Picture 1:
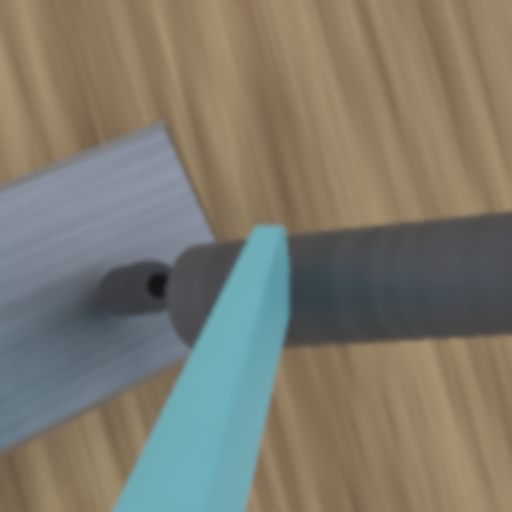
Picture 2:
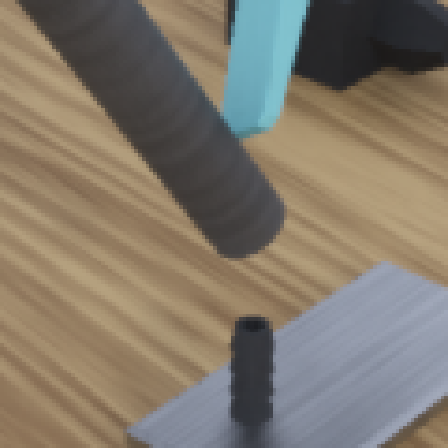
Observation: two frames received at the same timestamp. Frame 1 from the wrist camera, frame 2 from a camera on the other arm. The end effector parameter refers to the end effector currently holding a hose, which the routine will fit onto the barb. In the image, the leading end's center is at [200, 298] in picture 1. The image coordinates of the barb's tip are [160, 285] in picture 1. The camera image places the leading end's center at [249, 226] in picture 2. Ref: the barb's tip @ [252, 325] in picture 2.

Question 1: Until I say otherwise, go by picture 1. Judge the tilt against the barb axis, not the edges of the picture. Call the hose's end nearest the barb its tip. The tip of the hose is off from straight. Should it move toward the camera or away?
away
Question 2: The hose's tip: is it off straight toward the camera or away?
Toward, by 32°.
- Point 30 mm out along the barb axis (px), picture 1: [281, 266]
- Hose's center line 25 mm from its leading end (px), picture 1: [459, 277]
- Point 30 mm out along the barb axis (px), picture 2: [257, 84]
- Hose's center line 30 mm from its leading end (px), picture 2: [107, 38]
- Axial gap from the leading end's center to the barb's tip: 12.1 mm
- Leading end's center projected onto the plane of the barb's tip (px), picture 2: [248, 317]
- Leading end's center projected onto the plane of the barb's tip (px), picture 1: [159, 303]
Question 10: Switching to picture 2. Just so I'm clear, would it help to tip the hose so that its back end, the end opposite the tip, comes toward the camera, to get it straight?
No
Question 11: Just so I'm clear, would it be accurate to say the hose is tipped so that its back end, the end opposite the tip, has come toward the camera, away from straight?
Yes
